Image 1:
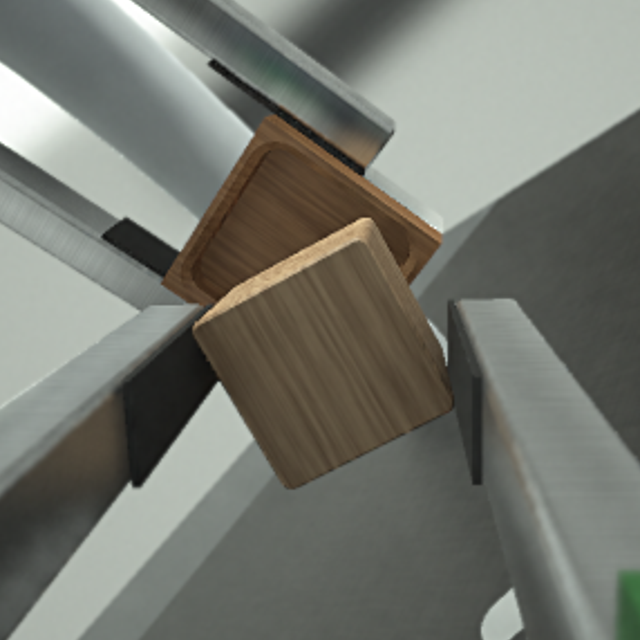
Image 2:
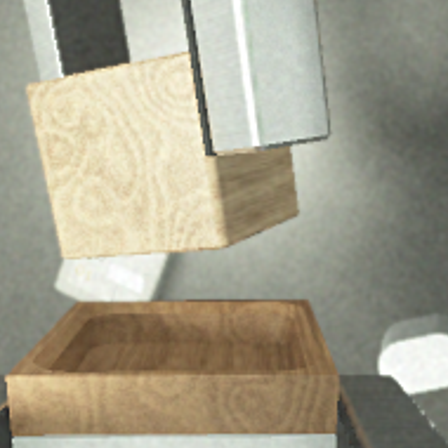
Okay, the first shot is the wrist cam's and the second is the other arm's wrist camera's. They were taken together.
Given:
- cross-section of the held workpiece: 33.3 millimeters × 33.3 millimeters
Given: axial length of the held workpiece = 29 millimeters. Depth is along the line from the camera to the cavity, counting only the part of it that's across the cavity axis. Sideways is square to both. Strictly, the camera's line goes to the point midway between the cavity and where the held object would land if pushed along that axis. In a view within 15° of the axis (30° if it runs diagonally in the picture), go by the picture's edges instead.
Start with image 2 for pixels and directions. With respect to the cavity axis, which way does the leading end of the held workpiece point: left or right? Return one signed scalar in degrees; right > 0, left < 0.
+8

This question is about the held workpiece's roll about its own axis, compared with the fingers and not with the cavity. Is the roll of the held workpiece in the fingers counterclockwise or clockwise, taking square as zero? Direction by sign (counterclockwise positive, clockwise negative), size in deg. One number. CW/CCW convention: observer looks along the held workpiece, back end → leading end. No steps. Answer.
+27

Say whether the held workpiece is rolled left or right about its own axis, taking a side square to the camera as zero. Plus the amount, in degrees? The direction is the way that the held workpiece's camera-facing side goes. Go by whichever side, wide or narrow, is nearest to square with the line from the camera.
Left, 31 deg

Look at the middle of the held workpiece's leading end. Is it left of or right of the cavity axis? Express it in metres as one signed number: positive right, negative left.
+0.0007

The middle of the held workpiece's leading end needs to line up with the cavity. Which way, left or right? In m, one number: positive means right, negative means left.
-0.0007

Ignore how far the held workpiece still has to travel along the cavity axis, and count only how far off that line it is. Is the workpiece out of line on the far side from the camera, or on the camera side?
On the far side from the camera, 14.0 mm.

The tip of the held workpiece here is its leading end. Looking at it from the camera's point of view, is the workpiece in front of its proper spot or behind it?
behind

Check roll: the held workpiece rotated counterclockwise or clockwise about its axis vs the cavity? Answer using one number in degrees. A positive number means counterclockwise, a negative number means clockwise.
-26
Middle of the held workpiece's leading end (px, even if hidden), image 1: (337, 322)
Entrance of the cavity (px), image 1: (296, 264)
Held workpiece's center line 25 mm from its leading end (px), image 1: (326, 360)
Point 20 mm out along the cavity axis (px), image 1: (274, 293)
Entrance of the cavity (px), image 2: (185, 330)
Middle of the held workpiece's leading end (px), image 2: (187, 236)
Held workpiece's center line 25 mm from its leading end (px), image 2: (163, 96)
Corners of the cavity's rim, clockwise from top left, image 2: (92, 304), (292, 303), (310, 366), (38, 368)
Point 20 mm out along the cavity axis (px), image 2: (182, 213)
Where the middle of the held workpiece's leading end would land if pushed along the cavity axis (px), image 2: (188, 311)
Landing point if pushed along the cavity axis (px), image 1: (348, 299)

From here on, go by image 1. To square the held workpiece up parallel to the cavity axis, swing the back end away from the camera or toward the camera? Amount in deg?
Away, 8 deg

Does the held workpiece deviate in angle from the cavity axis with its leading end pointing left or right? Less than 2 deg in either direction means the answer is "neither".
neither

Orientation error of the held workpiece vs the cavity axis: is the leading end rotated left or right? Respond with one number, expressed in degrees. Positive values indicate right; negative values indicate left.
-1
